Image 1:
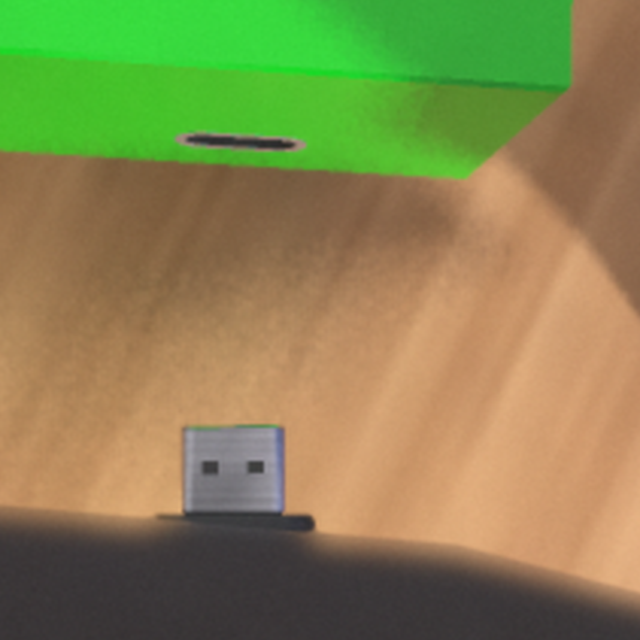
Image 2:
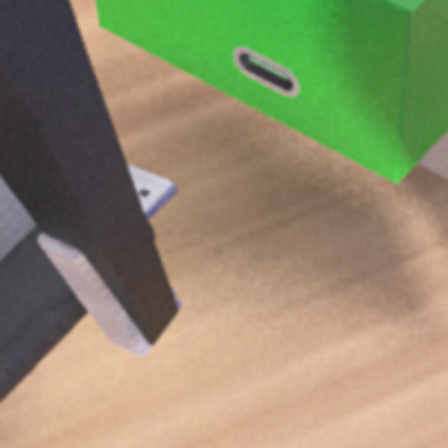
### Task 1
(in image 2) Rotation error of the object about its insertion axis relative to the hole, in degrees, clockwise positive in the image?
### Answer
-10

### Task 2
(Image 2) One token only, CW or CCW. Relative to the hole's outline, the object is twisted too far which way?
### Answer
CCW

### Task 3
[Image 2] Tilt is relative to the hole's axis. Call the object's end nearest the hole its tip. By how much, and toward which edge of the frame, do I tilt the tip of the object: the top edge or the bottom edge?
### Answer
3° toward the bottom edge

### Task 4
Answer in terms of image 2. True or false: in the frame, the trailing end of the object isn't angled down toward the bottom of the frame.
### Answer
False

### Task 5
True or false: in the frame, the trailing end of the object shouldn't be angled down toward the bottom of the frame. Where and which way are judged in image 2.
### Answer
True

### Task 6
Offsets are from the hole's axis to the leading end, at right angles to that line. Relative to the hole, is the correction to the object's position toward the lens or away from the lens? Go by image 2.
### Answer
Toward the lens
